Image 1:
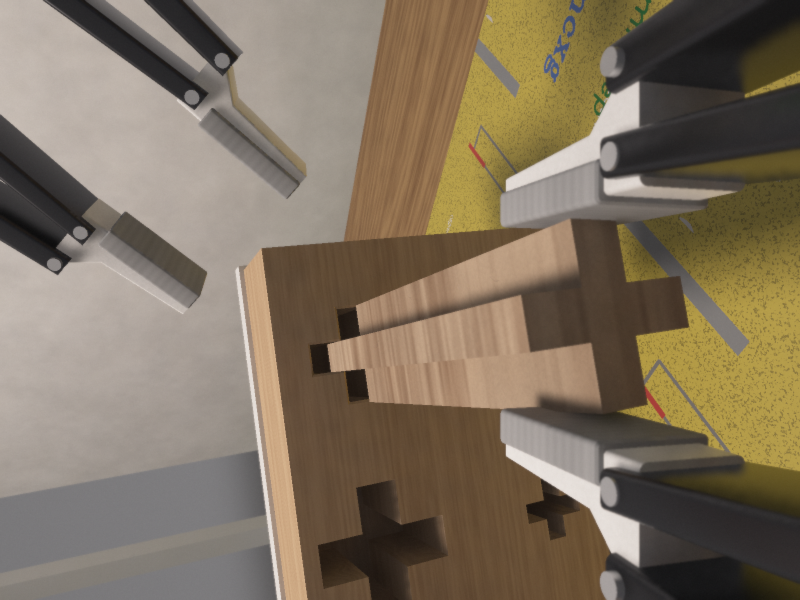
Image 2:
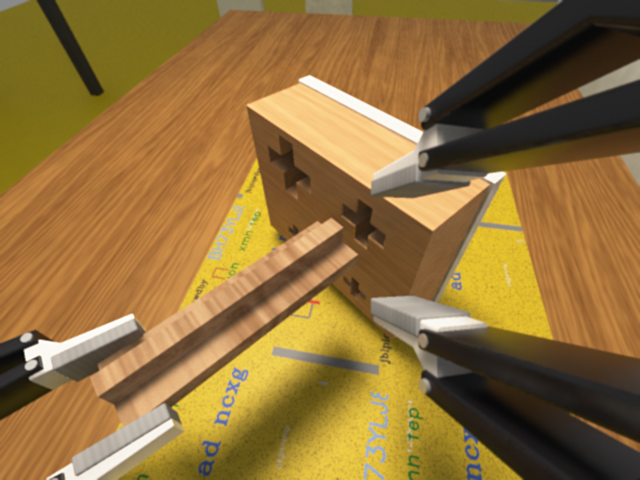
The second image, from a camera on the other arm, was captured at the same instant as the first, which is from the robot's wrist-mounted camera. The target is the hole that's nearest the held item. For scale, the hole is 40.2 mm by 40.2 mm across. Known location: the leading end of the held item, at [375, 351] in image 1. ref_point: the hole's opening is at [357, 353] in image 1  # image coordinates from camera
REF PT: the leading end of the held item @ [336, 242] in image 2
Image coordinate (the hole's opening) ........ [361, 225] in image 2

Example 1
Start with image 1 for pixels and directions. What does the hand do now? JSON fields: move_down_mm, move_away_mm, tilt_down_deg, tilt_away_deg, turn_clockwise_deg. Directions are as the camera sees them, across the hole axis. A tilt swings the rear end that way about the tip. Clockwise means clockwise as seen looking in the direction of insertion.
{"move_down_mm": -0.5, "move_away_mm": -0.4, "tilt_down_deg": 0, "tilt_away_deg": 0, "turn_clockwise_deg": 0}

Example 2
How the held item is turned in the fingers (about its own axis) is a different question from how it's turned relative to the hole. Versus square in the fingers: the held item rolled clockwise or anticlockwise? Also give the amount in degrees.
Anticlockwise, 6.2°
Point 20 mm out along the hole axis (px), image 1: [371, 350]
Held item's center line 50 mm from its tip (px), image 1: [423, 343]
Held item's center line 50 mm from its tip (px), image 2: [276, 285]
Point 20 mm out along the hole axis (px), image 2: [340, 239]
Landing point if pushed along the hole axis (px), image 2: [361, 225]
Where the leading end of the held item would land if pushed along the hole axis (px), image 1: [358, 354]

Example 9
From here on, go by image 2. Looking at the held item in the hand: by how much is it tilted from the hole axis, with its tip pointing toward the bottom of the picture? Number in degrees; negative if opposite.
-0.2
